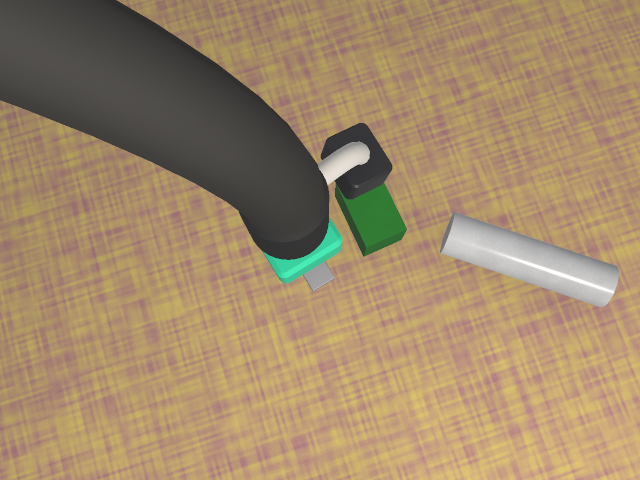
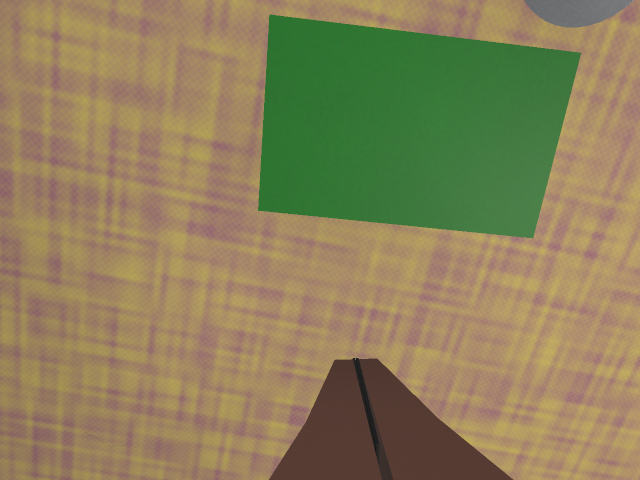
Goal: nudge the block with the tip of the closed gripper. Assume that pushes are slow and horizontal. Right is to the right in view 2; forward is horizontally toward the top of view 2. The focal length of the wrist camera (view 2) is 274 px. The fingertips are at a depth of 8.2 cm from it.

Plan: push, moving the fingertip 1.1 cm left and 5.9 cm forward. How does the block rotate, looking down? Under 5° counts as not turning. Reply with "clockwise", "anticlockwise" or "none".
clockwise
